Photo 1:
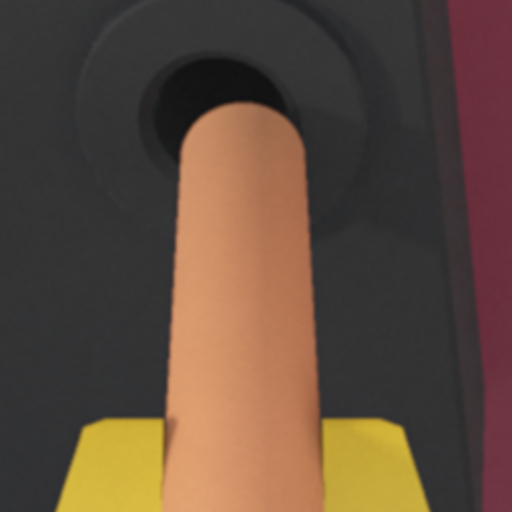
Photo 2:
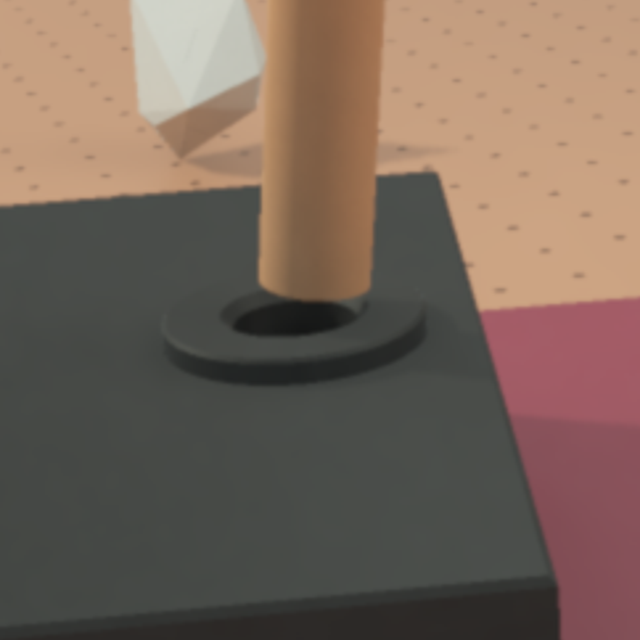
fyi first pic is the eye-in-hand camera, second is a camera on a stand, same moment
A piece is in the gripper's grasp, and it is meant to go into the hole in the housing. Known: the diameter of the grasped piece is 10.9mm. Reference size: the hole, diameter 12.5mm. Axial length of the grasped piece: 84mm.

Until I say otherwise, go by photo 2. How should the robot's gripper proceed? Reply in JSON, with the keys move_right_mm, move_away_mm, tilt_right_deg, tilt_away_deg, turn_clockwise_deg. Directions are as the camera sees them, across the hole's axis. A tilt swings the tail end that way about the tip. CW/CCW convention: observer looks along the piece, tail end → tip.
{"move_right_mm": -2.3, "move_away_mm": 1.6, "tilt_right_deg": -7, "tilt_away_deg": 0, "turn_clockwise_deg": 0}
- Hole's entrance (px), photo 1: (219, 127)
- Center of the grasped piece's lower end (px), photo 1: (242, 160)
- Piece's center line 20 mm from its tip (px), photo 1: (242, 285)
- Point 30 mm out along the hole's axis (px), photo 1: (166, 319)
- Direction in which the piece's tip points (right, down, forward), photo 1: [0.00, -0.65, 0.76]
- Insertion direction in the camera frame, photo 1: [0.12, -0.66, 0.74]
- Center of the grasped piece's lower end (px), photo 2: (314, 281)
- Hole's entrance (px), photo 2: (294, 310)
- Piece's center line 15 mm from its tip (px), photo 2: (321, 133)
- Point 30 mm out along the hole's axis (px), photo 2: (265, 10)
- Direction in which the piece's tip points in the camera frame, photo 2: [-0.07, 0.90, 0.43]
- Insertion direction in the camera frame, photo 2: [0.05, 0.90, 0.44]
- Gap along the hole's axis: 3.4 mm
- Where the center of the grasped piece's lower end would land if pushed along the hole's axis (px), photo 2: (317, 313)
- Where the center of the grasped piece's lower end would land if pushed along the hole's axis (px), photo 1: (247, 140)
